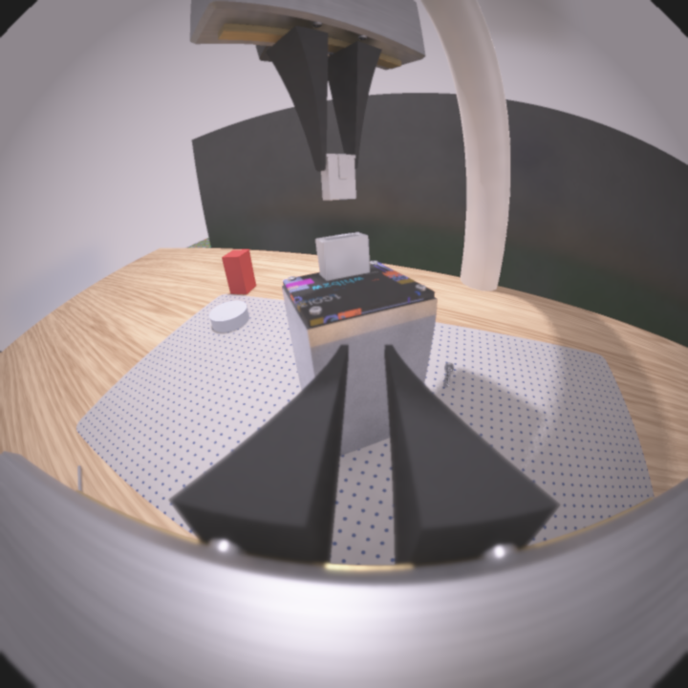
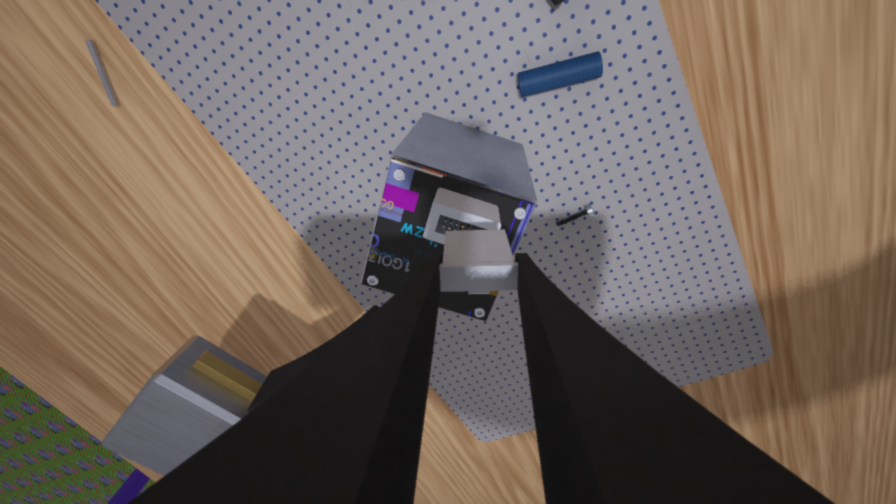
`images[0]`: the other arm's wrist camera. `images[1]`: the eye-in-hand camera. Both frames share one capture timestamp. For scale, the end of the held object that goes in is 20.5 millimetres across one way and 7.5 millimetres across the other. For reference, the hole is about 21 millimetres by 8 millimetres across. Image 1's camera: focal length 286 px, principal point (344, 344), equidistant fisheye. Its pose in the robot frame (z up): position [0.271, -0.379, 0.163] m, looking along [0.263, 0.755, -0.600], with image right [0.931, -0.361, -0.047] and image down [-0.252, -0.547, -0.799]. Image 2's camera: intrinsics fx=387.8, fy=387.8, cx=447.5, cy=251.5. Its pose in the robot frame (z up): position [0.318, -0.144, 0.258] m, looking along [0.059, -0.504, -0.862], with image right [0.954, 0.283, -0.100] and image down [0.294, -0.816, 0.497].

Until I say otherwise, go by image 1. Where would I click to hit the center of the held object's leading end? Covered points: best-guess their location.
(339, 199)
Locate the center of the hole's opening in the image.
(341, 237)
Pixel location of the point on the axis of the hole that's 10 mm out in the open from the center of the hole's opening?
(340, 221)
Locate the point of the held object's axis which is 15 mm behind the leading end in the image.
(338, 176)
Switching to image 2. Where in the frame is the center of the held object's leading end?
(475, 239)
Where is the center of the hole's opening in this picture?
(461, 230)
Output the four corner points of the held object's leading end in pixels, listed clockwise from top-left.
(445, 230), (504, 229), (504, 249), (446, 250)
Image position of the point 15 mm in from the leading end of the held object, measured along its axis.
(476, 258)
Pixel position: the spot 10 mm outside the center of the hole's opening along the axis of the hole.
(460, 239)
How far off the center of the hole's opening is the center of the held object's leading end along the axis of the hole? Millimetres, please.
23.4 mm
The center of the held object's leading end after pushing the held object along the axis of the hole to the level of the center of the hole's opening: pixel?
(475, 217)
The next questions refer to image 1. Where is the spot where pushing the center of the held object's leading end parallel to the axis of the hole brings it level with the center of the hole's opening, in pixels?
(342, 234)
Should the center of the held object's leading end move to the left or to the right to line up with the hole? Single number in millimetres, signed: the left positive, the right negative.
1.1
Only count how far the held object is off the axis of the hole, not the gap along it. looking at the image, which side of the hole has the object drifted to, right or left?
right
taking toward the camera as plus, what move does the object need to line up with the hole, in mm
+8.0 mm
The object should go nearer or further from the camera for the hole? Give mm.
Nearer, 8.0 mm.
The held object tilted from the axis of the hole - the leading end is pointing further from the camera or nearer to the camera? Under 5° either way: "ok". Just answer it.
ok
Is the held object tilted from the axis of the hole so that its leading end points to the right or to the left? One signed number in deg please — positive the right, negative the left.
-2
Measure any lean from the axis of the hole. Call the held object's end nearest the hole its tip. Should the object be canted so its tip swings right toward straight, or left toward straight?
Right
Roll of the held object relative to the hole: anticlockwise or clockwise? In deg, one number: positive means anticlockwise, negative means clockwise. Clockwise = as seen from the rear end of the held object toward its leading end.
19
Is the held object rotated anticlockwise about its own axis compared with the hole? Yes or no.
yes
